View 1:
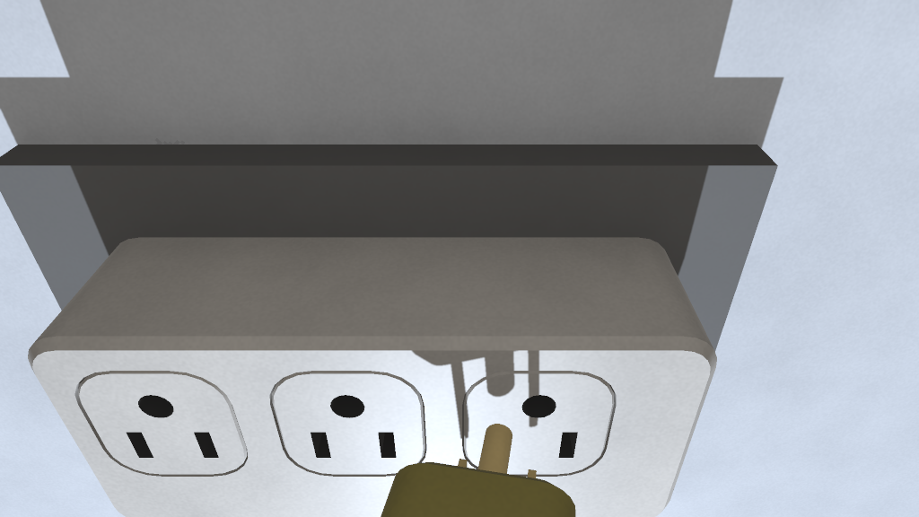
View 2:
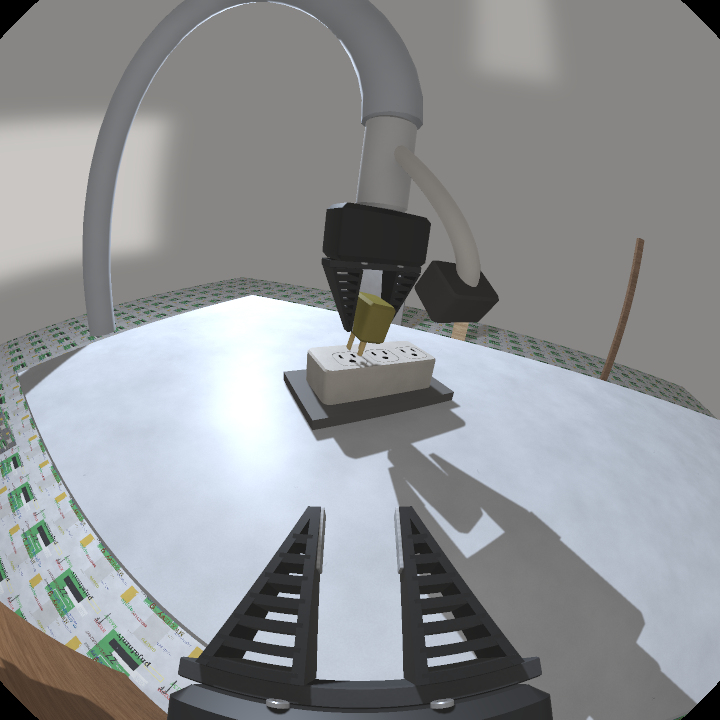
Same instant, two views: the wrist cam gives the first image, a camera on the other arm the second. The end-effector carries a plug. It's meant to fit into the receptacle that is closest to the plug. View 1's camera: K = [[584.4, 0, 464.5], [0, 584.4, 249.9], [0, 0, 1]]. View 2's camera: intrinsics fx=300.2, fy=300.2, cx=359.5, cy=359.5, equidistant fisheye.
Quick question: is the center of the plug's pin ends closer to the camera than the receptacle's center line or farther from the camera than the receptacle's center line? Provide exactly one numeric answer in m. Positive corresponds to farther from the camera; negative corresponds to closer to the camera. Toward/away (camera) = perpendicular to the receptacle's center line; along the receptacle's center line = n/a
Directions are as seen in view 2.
0.0050
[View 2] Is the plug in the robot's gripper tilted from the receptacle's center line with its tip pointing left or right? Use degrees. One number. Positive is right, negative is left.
-12
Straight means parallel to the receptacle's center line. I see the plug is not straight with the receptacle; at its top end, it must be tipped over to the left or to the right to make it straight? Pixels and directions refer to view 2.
It must be tipped to the left.
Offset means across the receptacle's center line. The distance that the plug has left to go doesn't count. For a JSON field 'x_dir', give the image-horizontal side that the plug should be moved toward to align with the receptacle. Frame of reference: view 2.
left
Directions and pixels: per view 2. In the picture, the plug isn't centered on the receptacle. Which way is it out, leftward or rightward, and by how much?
Rightward, 5.6 mm
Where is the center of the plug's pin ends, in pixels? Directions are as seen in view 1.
[498, 455]
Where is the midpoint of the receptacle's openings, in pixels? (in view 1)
[536, 427]
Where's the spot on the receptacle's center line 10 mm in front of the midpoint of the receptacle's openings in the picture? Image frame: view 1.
[542, 475]
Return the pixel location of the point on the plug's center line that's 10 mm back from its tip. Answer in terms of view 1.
[490, 501]
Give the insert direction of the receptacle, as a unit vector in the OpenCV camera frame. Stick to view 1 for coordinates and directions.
[0.00, -0.57, 0.82]
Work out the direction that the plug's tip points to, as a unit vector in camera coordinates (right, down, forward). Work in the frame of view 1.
[0.18, -0.47, 0.86]
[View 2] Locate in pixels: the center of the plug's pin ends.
[356, 352]
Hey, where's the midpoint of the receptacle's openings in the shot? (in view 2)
[349, 358]
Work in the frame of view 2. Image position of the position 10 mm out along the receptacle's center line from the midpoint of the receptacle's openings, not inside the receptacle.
[350, 348]
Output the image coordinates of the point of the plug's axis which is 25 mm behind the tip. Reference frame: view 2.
[365, 327]
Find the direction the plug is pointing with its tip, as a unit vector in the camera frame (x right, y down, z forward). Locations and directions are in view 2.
[-0.32, 0.87, 0.38]
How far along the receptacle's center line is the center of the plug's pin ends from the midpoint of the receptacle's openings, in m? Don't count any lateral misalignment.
0.0048 m
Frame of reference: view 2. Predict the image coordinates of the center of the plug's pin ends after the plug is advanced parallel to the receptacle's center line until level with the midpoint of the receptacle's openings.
[355, 357]
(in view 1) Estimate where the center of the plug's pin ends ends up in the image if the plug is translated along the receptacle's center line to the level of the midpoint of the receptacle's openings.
[497, 433]
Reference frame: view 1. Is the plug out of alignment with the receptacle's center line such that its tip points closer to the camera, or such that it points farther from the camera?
Farther
